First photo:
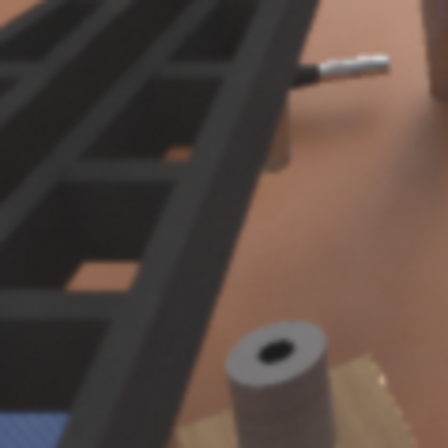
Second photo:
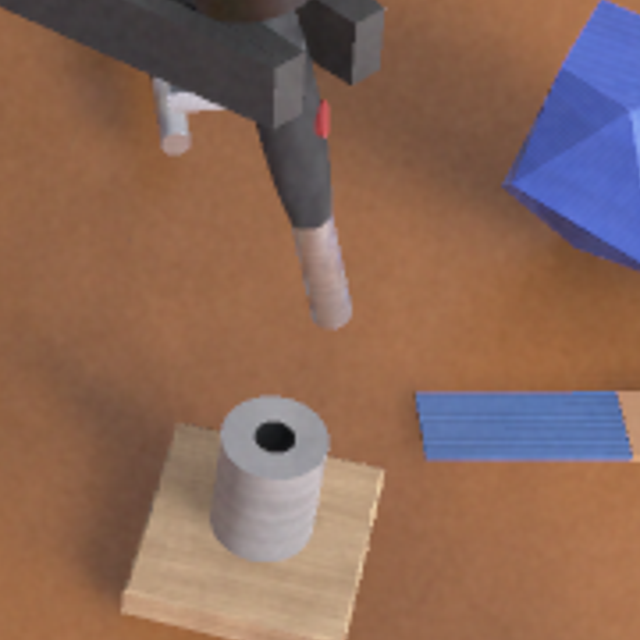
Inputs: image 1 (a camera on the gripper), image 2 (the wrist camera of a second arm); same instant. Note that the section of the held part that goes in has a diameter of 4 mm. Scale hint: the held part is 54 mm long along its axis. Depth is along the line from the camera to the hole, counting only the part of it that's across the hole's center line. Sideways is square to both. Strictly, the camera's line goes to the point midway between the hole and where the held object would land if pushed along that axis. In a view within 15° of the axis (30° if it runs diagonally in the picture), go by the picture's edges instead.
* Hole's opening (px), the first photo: (276, 351)
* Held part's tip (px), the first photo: (274, 161)
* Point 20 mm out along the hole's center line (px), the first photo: (257, 214)
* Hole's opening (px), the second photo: (275, 437)
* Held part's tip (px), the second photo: (332, 315)
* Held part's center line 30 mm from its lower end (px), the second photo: (280, 79)
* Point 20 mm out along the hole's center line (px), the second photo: (295, 312)
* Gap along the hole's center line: 24 mm
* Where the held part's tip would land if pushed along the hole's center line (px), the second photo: (304, 468)
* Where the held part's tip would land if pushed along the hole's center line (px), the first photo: (295, 324)
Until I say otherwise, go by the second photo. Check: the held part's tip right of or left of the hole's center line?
Right
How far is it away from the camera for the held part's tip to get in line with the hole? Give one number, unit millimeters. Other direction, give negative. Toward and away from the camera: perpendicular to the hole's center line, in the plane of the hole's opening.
4
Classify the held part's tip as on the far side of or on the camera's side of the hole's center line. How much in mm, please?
Camera's side, 4 mm
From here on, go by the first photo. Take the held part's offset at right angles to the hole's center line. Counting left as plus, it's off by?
-3 mm
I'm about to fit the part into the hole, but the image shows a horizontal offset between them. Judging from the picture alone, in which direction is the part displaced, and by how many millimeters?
Right, 3 mm.
